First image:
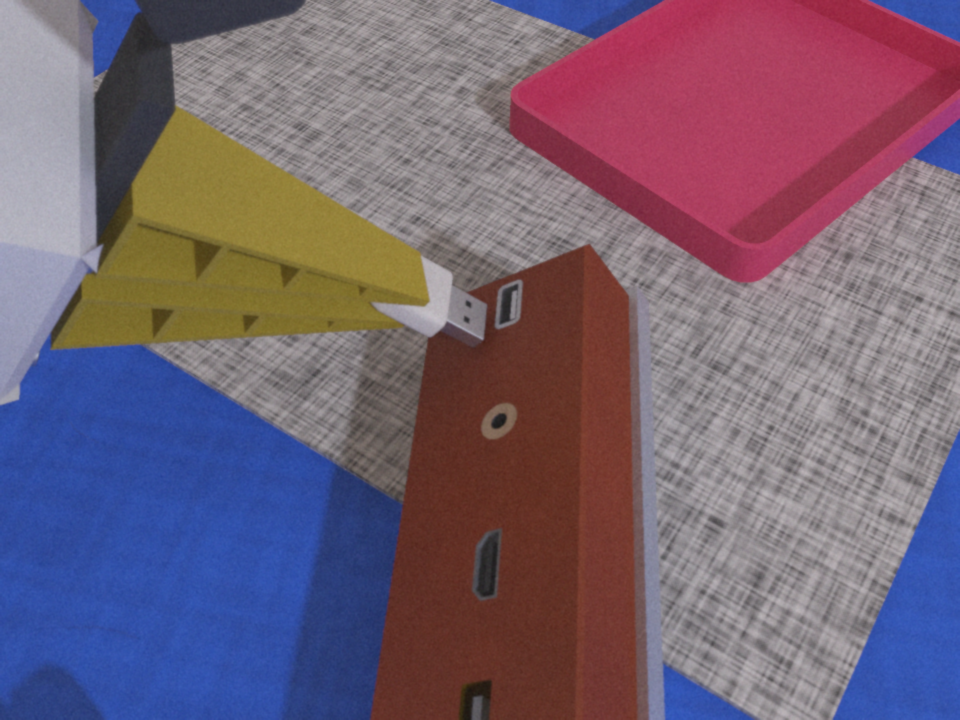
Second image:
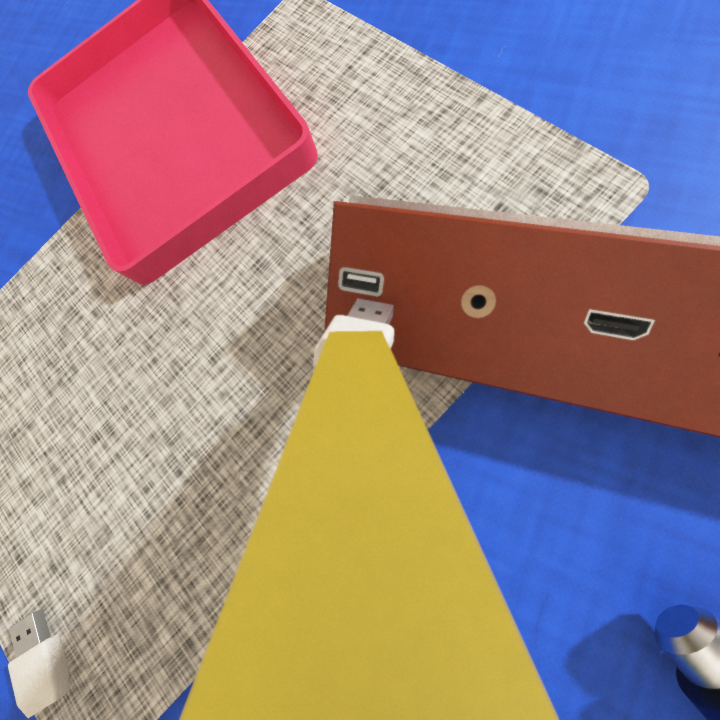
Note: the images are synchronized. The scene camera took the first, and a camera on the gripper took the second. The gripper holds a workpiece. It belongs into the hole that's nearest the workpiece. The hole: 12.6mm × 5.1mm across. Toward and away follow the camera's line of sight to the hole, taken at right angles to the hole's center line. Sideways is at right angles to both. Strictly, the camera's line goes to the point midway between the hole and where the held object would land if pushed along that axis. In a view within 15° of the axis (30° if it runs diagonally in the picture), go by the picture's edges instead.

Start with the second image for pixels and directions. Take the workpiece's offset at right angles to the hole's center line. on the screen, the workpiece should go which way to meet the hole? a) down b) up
b

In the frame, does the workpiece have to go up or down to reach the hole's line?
It has to go up in the frame.

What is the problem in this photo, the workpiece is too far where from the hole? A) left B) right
B

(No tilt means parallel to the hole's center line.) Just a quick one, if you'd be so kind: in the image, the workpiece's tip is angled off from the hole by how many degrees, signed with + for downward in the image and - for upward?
-20°

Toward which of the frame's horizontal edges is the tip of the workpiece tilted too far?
Toward the top edge

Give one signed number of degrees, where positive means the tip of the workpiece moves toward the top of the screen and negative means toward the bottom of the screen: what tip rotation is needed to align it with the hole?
-20
